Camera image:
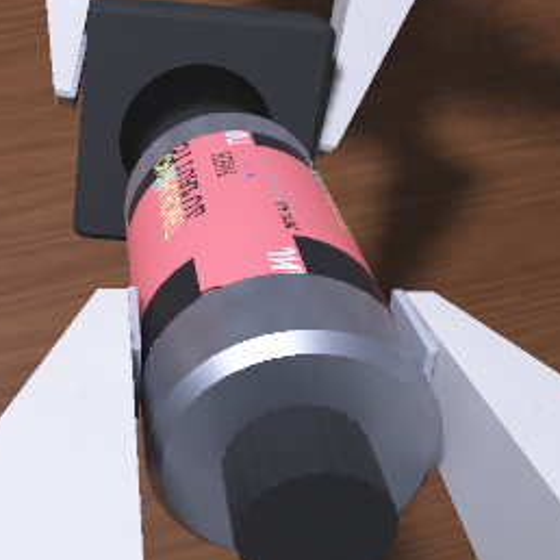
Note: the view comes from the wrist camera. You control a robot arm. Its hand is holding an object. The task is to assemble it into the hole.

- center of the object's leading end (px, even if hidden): (220, 200)
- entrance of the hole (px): (196, 142)
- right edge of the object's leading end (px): (306, 199)
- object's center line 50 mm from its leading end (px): (262, 344)
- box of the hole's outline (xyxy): [119, 64, 274, 215]
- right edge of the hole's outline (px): (274, 142)
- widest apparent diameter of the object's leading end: 174 px
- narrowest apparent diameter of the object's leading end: 153 px
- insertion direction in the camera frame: [0.01, -0.39, 0.92]
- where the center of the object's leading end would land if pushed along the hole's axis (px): (197, 133)
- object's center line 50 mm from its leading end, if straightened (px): (256, 303)
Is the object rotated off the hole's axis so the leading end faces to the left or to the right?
left
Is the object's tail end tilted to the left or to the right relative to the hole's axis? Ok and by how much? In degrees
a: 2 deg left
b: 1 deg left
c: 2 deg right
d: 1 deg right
c
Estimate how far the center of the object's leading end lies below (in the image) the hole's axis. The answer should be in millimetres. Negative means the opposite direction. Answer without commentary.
-2
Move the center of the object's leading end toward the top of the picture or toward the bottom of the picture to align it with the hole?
down
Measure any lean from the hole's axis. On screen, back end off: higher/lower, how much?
Lower, 8°
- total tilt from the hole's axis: 8 deg
